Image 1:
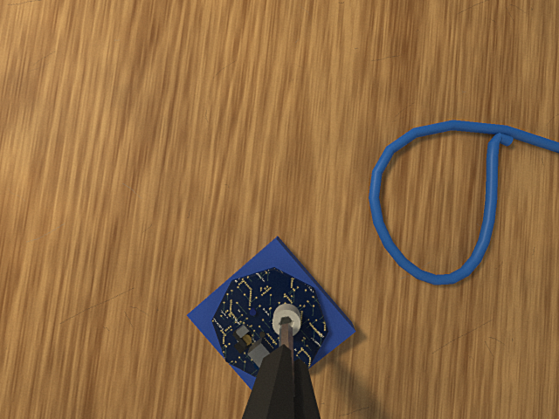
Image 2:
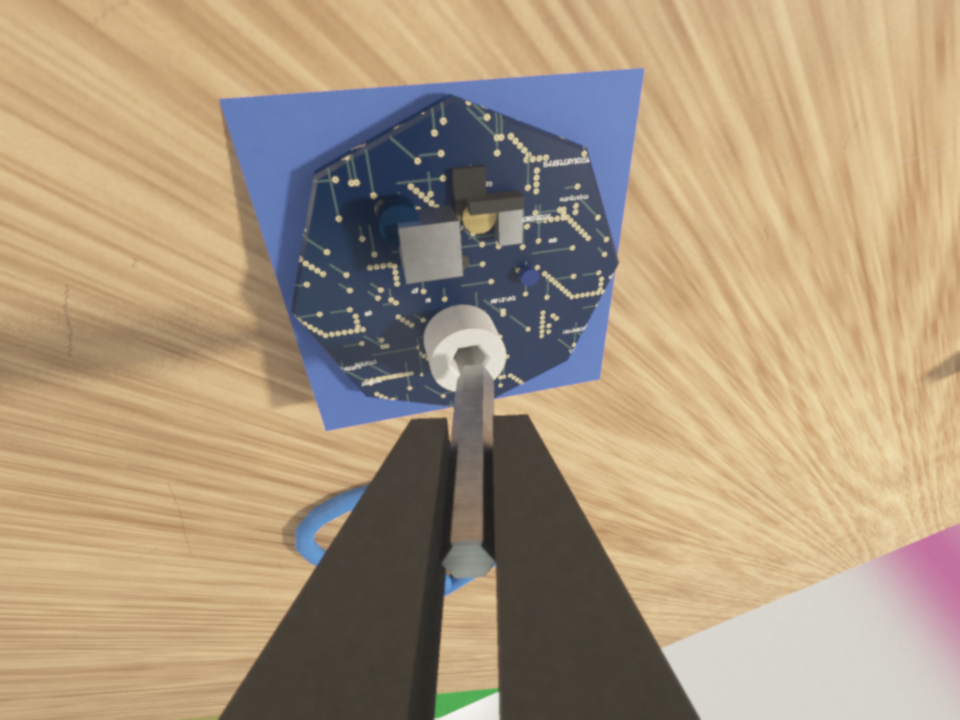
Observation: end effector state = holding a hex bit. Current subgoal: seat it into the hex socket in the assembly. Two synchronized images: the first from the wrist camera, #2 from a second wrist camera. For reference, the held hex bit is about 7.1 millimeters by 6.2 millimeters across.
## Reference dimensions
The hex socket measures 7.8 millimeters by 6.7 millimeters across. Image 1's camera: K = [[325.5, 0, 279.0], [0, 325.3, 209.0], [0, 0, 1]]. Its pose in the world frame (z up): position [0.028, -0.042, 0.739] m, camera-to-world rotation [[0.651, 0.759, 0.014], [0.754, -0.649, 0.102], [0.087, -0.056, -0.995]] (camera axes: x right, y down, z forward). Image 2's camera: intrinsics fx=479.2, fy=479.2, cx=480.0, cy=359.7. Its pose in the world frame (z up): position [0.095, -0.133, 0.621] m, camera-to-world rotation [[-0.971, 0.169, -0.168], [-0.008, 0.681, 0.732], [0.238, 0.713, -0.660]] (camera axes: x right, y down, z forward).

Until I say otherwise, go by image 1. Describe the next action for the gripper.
Swing the hex bit's back end 4° left and 16° towards the camera, pivoting on its tip. Then slide it straight in.
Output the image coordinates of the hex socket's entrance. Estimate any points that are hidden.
(286, 323)
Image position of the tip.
(285, 328)
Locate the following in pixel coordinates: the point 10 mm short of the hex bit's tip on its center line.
(286, 341)
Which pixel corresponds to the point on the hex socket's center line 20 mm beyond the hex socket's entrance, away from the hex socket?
(285, 340)
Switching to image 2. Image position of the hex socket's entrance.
(468, 361)
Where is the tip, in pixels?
(475, 378)
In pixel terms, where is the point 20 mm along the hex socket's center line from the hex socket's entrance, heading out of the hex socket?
(494, 429)
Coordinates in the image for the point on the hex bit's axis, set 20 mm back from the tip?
(472, 442)
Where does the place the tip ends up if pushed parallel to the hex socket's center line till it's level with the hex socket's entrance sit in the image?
(468, 361)
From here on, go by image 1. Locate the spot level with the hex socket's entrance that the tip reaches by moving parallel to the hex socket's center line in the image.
(286, 323)
